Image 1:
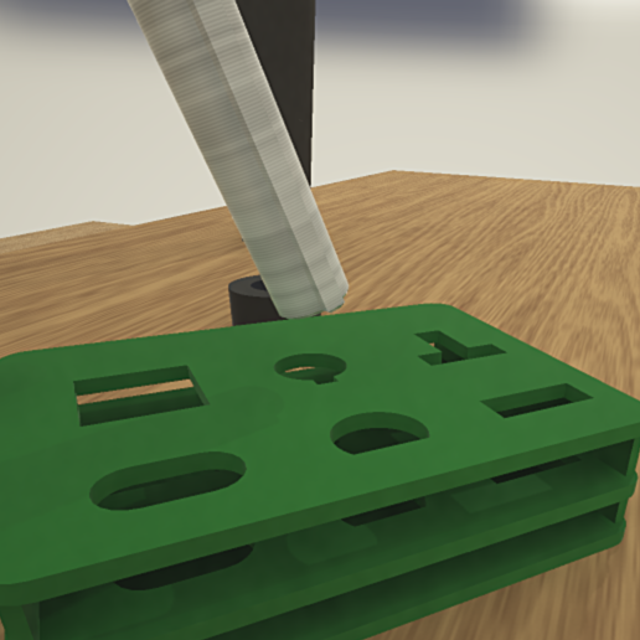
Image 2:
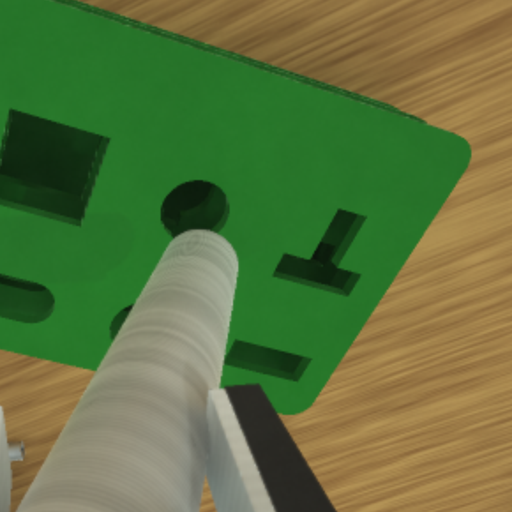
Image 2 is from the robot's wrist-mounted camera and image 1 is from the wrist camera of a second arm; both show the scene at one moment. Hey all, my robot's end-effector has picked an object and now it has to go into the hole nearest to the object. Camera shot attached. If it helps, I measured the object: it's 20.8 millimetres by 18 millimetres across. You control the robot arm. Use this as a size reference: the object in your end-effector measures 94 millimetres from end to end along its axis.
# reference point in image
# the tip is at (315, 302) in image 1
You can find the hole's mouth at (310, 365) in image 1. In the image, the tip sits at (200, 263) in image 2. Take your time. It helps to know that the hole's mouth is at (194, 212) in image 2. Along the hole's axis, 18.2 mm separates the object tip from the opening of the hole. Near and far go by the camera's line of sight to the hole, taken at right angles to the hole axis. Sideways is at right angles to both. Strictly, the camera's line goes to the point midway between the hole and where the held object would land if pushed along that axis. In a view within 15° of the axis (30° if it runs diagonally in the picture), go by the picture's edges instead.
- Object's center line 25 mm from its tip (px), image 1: (269, 198)
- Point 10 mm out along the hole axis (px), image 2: (202, 228)
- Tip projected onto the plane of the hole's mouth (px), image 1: (318, 373)
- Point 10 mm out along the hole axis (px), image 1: (308, 328)
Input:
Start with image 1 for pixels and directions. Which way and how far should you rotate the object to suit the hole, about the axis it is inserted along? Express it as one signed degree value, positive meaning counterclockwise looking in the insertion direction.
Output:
-6°
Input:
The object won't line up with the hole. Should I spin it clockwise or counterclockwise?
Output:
Spin it 6° clockwise.
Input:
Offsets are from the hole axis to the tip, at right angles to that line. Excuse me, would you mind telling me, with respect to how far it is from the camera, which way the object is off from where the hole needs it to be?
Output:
Too near the camera
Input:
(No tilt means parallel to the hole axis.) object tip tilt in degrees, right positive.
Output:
21
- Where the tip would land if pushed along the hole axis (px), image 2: (187, 229)
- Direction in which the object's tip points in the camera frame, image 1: [0.31, 0.77, 0.57]
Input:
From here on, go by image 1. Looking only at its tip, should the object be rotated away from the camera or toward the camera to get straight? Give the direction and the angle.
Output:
Toward the camera, 4°
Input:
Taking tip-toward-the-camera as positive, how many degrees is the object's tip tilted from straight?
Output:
-4 degrees
